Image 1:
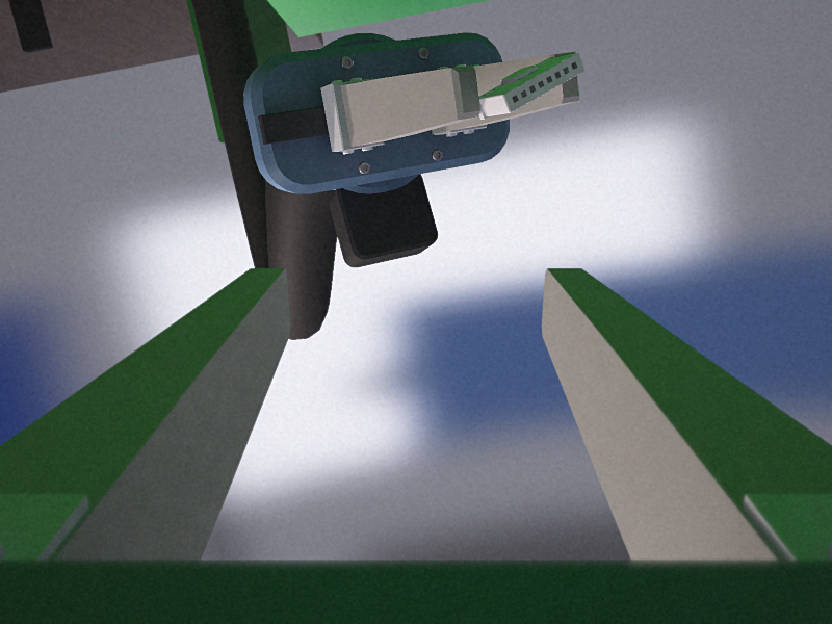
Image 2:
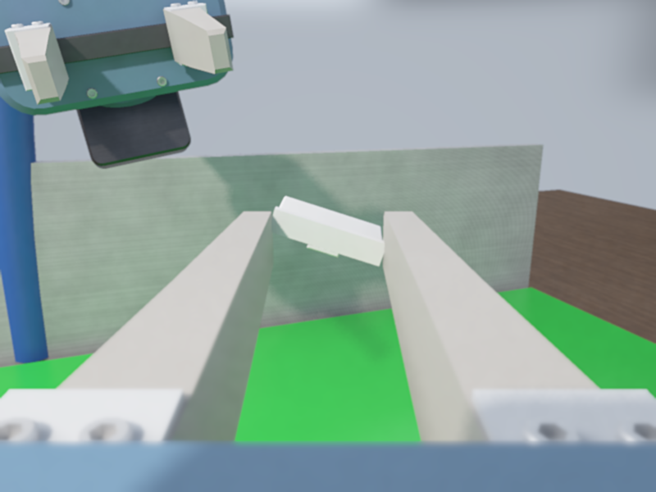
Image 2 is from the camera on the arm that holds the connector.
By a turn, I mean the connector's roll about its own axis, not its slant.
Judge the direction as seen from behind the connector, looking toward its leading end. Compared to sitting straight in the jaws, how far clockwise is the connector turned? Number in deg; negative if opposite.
18
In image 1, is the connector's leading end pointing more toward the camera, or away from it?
toward
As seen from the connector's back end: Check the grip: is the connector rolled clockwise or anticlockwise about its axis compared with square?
clockwise
